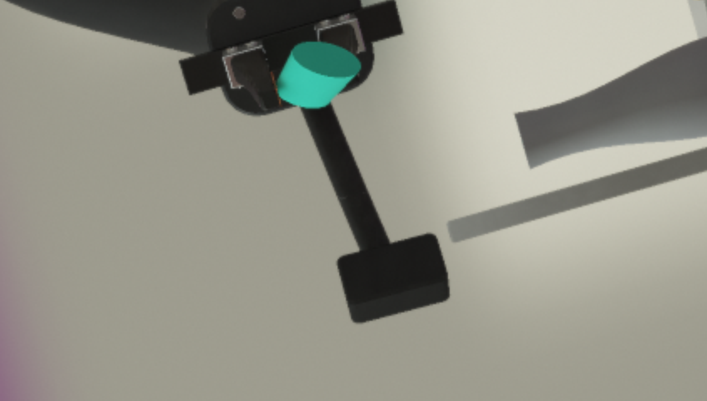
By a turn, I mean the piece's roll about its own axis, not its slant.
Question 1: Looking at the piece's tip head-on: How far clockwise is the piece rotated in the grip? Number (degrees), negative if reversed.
30
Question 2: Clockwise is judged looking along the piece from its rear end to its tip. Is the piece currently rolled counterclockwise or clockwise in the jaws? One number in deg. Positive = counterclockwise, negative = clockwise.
30
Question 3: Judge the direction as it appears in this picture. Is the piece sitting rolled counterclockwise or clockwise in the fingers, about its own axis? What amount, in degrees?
Clockwise, 30°
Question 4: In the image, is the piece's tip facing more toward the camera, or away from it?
Toward
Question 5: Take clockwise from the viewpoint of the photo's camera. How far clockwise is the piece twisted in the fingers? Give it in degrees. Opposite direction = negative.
30
